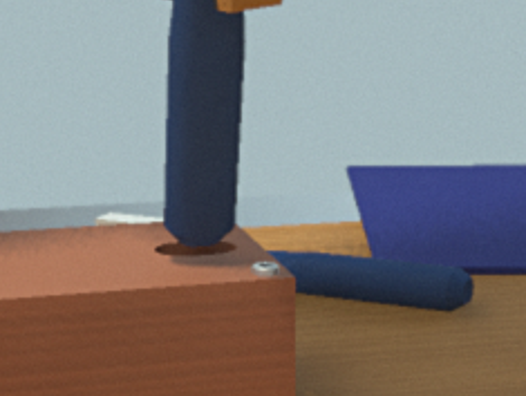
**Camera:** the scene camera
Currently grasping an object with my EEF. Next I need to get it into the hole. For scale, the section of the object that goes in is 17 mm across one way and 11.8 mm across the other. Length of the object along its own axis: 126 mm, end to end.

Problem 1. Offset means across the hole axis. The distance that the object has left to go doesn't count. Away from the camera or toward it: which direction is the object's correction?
Away from the camera.
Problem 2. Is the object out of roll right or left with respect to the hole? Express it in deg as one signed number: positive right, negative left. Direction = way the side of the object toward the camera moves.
1
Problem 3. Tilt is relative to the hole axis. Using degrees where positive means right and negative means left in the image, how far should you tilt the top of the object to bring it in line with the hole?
-3°
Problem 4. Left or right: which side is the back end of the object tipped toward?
Right
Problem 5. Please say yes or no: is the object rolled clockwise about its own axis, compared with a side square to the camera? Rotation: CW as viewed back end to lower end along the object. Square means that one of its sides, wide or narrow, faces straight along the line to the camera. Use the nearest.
no
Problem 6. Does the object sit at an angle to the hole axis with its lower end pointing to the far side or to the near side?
far side
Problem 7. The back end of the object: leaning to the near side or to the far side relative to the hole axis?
near side
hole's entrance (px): (195,248)
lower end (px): (199,238)
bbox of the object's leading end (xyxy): [177, 230, 220, 246]
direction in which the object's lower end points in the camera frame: [-0.08, 0.82, 0.57]
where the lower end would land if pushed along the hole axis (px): (199,260)
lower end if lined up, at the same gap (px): (195,227)
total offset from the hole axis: 12 mm
